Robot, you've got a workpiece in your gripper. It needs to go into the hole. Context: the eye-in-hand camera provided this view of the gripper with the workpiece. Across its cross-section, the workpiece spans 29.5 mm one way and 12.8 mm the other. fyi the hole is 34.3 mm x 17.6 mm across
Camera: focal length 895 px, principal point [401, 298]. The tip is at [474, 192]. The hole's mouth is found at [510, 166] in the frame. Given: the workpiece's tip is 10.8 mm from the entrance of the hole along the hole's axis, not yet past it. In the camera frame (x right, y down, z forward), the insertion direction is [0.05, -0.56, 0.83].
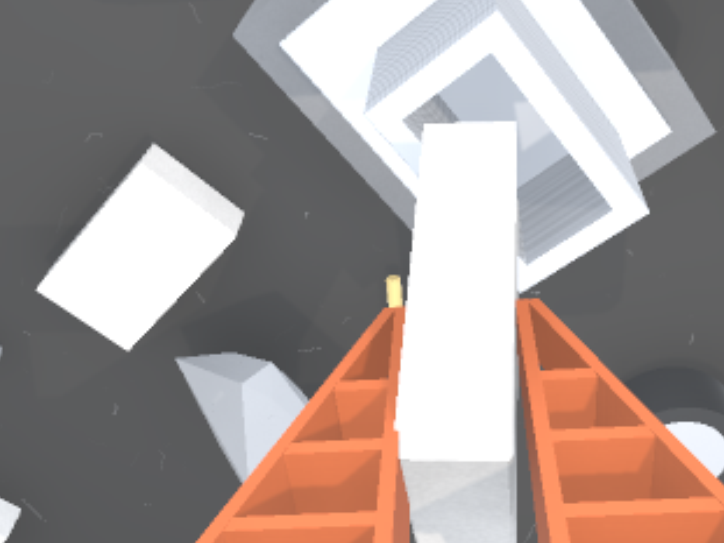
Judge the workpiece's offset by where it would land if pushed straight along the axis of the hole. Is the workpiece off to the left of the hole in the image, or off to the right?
It's off to the left.

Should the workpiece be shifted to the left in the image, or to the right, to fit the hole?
It should be shifted to the right.

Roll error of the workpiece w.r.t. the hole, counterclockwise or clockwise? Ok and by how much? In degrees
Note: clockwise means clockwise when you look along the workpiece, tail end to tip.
34° clockwise

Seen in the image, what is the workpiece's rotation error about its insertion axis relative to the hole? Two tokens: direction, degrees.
clockwise 34

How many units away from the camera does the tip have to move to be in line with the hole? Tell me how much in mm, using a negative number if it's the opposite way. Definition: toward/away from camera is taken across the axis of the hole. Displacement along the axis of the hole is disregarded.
1.4

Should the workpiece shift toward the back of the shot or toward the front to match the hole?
Toward the back

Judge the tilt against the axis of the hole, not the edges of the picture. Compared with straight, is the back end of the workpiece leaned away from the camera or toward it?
Away from the camera

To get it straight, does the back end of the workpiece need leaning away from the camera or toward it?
Toward the camera

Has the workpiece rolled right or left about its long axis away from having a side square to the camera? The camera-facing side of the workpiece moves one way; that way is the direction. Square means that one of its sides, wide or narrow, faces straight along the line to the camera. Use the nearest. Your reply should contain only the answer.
left
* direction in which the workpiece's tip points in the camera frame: [0.08, -0.81, 0.59]
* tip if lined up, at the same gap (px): [514, 197]
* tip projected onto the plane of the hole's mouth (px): [473, 162]
